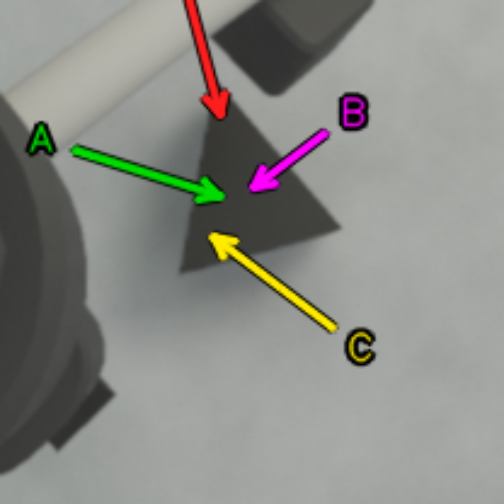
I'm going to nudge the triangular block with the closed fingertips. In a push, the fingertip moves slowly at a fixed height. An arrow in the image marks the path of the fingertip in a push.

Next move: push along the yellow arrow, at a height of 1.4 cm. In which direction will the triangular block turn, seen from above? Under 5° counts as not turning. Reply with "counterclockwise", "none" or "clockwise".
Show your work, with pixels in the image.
The push goes from [332, 327] to [213, 237].
In the image, it goes mostly left.
The center of mass is at [242, 199].
The push's line passes below the center of mass.
Pushing left, below the center of mass, turns it clockwise.
Answer: clockwise
